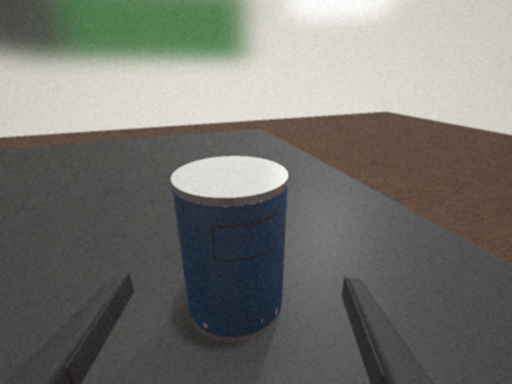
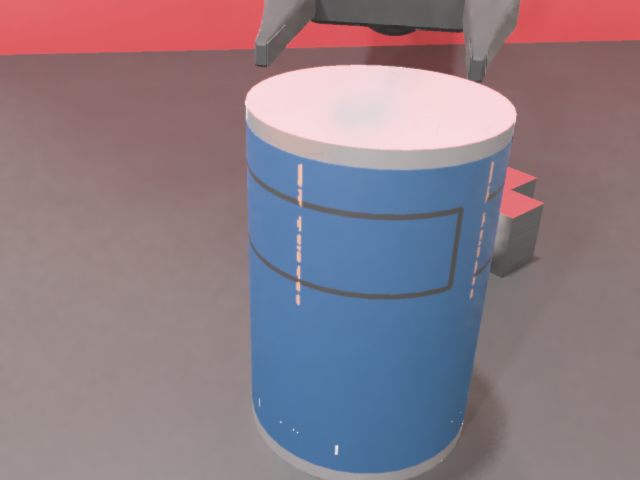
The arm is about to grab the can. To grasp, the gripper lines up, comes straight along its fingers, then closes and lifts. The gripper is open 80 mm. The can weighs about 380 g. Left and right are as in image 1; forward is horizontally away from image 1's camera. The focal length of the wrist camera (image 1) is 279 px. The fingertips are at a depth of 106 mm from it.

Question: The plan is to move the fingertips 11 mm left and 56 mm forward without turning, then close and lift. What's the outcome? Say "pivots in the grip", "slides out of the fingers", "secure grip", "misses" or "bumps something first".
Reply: slides out of the fingers

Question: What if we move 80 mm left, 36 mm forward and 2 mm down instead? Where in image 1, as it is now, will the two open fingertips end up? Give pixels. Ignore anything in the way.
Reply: (3, 234) and (160, 236)

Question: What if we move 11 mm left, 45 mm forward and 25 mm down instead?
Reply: (152, 260) and (293, 263)

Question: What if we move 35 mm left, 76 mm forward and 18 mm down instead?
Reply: (129, 222) and (251, 224)

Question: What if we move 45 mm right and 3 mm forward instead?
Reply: (249, 275) and (456, 279)
